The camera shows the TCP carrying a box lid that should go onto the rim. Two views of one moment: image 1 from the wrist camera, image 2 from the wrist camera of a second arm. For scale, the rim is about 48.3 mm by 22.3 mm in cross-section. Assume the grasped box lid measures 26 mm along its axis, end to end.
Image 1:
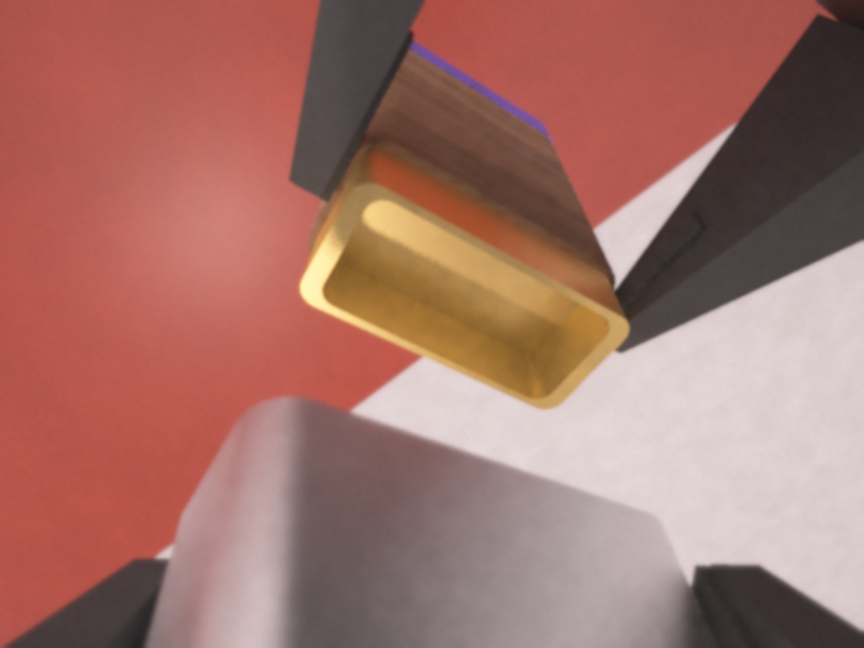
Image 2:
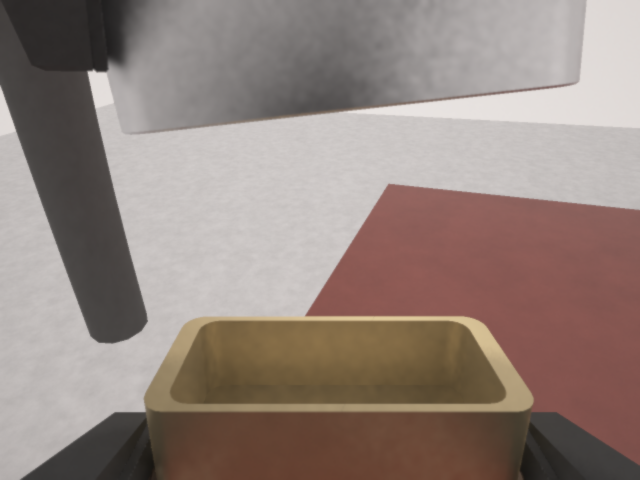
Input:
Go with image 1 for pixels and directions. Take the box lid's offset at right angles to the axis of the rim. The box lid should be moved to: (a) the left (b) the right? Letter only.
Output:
b

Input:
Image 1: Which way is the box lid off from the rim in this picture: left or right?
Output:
left

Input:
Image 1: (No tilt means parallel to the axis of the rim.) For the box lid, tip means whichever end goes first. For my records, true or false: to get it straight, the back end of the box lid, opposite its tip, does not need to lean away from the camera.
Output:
True

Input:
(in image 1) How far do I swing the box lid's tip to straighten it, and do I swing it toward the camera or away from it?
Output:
3°, away from the camera

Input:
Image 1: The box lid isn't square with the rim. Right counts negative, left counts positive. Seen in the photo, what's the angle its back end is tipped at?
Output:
-5°

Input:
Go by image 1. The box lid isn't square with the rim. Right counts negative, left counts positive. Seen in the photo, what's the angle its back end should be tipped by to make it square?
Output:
5°

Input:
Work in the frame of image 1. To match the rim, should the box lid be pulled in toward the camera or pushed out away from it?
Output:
Pulled in

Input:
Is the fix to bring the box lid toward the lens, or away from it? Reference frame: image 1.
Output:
Toward the lens, 7 mm.

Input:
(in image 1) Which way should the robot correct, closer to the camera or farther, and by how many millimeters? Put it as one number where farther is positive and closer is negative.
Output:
-7 mm

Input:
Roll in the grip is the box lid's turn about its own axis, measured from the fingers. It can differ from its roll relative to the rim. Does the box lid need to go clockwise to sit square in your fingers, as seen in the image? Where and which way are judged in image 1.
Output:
No

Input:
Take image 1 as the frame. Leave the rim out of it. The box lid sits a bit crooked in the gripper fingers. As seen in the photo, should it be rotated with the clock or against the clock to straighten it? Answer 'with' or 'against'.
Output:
against

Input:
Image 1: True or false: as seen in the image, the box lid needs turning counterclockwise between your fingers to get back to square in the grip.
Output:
True
